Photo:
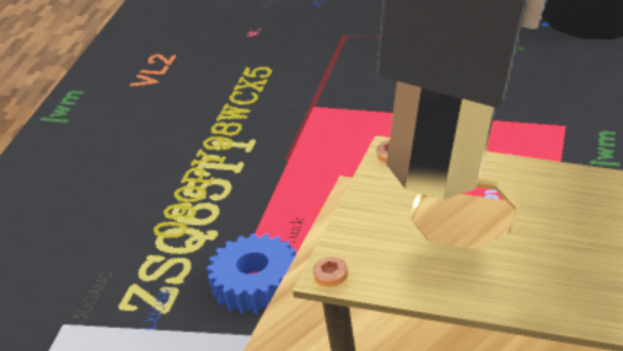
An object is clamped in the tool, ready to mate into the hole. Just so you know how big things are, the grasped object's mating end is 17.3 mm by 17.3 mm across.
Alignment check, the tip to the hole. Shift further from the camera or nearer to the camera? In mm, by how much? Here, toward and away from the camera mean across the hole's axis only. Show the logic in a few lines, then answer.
Tip at x=435, y=167, hole at x=464, y=210
Gap along the axis ≈ 12.8 mm
Pushed straight in, it lands at x=438, y=217
Its miss has a component of 6.0 px nearer to the camera
Scale that way ≈ 3.29 px/mm
Offset = 6.0 / 3.29 = 1.8 mm
So: further, 1.8 mm

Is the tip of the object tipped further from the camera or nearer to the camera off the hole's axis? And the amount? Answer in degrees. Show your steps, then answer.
If it were straight, the object would be seen about 52° from end-on
It's seen about 47° from end-on
Its upper end leans 52 - 47 = 5° nearer to the camera, so its tip points further from the camera
So: further, 5 degrees

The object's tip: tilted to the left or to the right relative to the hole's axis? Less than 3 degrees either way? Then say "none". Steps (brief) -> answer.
Tip at x=435, y=167
10 mm back along its center line: x=442, y=127
If it were straight, that would be at x=432, y=124
The difference has a component of 9.5 px to the right
At about 5.48 px/mm, that's 9.5 / 5.48 = 1.7 mm
Its upper end leans asin(1.7 / 10) = 10° that way, so its tip points to the left
So: left

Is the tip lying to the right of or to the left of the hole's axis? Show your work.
Tip at x=435, y=167, hole at x=464, y=210
Gap along the axis ≈ 12.8 mm
Pushed straight in, it lands at x=438, y=217
Its miss has a component of 26.5 px to the left
Scale that way ≈ 5.03 px/mm
Offset = 26.5 / 5.03 = 5.3 mm
So: left

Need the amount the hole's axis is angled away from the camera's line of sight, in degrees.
49 degrees

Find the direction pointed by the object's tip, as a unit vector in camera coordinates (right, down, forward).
[-0.19, 0.68, 0.71]

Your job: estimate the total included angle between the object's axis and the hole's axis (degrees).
11 degrees
